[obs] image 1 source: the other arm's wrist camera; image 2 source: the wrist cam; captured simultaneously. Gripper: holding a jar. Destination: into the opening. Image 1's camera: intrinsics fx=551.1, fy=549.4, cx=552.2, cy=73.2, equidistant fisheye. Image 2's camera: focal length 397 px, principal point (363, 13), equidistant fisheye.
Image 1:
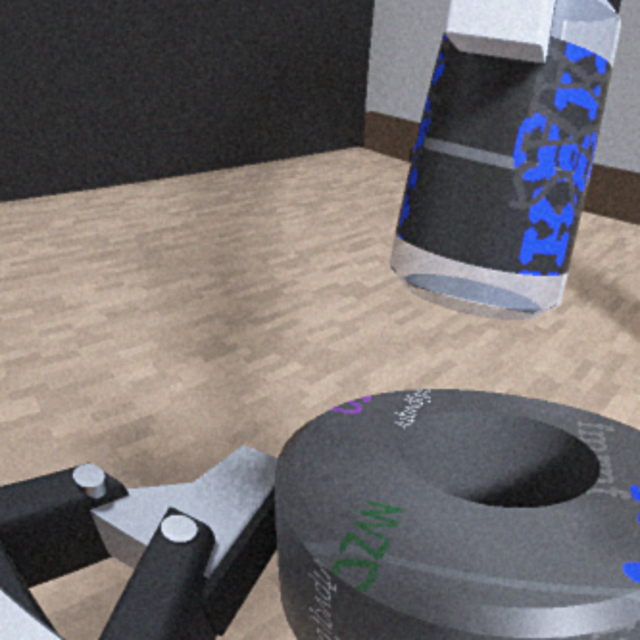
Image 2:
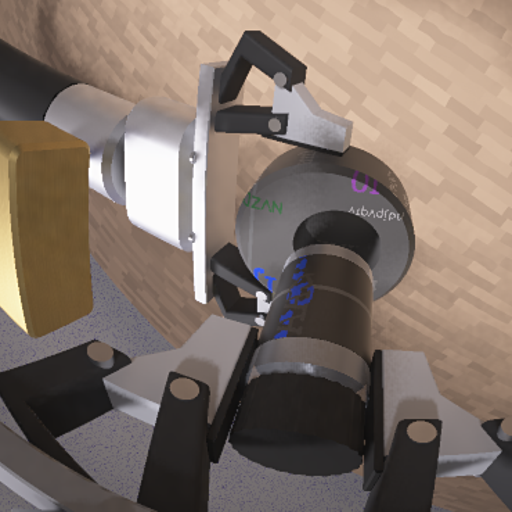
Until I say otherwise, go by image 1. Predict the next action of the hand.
Tilt the jar's back end 4° left, pivoting on its leading end. Move the jar 7 mm right. Then guide it straight in.
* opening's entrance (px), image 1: (499, 452)
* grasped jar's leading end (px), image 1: (472, 295)
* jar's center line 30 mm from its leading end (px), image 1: (522, 72)
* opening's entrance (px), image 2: (336, 247)
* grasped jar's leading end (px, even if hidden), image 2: (328, 273)
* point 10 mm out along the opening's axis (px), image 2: (333, 265)
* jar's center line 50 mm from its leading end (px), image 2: (297, 441)
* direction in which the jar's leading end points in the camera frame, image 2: [0.04, -0.05, 1.00]
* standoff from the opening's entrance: 23 mm
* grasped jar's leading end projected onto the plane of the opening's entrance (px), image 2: (336, 230)
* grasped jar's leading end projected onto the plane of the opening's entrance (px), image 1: (451, 447)
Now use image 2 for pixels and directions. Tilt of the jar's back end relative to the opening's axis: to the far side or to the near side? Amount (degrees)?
far side, 4°
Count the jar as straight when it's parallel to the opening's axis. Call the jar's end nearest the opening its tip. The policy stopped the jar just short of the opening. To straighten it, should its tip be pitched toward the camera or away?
Its tip should be pitched away from the camera.
